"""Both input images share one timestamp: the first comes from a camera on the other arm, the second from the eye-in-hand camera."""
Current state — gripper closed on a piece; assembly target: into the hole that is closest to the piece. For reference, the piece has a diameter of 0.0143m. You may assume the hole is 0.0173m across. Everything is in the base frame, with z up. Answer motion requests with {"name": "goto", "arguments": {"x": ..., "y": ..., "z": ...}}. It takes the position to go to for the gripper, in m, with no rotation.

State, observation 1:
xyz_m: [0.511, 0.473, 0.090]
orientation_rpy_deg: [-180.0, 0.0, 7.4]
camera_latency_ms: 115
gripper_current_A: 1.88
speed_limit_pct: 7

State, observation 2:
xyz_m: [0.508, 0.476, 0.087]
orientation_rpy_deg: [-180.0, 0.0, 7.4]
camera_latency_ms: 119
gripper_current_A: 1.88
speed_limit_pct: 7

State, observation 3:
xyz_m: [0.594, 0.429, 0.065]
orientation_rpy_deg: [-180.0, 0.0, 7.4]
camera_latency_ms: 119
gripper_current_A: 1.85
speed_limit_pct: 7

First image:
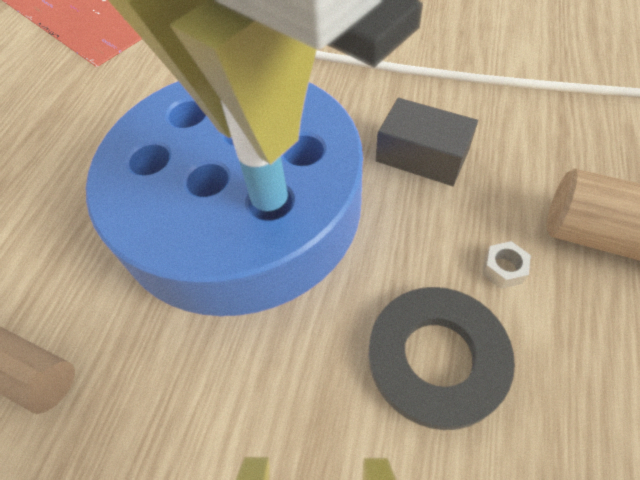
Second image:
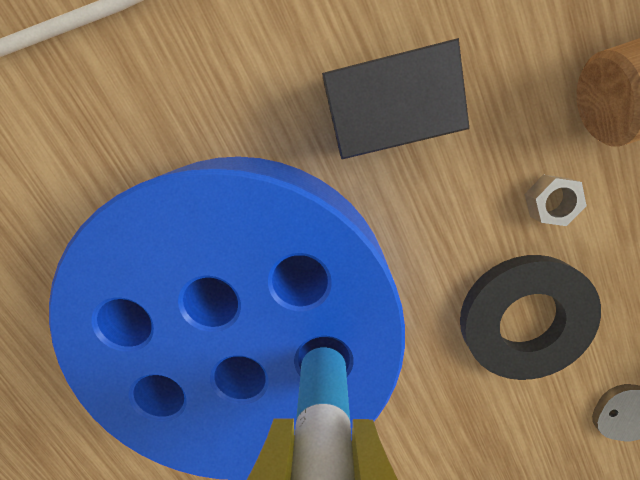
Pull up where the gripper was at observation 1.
[0.511, 0.473, 0.090]

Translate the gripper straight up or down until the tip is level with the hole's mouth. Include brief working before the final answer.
Now at [0.594, 0.429, 0.065]
Move by [0.000, 0.000, -0.002]
x: 0.594 + 0.000 = 0.594
y: 0.429 + 0.000 = 0.429
z: 0.065 - 0.002 = 0.063
Final answer: {"name": "goto", "arguments": {"x": 0.594, "y": 0.429, "z": 0.063}}

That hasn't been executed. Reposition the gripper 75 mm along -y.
{"name": "goto", "arguments": {"x": 0.594, "y": 0.354, "z": 0.065}}
